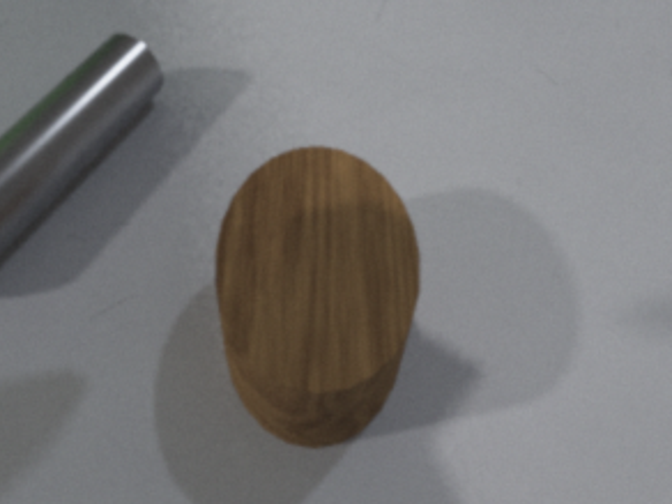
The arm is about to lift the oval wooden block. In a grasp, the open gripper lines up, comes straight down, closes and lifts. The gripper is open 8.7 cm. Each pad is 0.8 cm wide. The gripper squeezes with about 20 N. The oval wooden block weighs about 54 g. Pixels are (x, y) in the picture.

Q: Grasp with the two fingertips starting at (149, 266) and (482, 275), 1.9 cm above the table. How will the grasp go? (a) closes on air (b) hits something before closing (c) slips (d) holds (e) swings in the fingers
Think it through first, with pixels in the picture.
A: Way in: clear.
The fingers overlap it by 1.1 cm from their tips.
Width at the pads: 4.9 cm
Once gripped, the pads press on it head-on.
Weight: about 54 g
Center of mass: (315, 291), 0.4 cm horizontally from the middle of where it's gripped
The pads can hold that.
Answer: d
